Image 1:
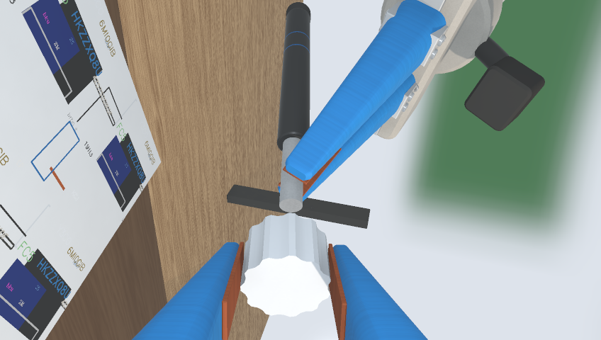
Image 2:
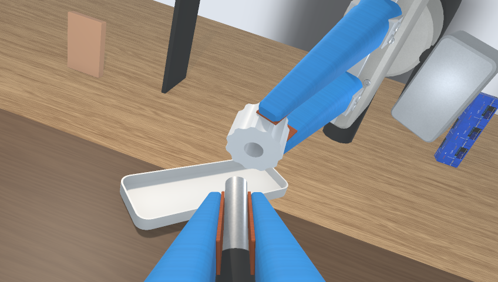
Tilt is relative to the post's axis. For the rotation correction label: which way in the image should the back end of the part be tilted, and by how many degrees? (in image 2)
Left, 15°
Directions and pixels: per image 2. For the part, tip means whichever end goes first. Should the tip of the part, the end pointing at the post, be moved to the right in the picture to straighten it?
Yes
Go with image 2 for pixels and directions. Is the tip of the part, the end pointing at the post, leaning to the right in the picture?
No
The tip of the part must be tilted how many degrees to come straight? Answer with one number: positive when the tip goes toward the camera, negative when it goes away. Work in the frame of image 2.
-2°
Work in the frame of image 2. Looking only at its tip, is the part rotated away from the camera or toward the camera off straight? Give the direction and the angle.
Toward the camera, 2°
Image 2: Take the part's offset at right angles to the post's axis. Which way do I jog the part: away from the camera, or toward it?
toward
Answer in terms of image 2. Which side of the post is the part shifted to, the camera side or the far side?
The far side, 3 mm.
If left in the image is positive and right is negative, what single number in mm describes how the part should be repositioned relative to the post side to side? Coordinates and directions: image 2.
+7 mm
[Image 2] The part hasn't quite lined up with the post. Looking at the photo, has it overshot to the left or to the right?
It has overshot to the right.
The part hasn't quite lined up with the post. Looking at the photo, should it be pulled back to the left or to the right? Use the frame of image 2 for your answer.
It should be pulled back to the left.
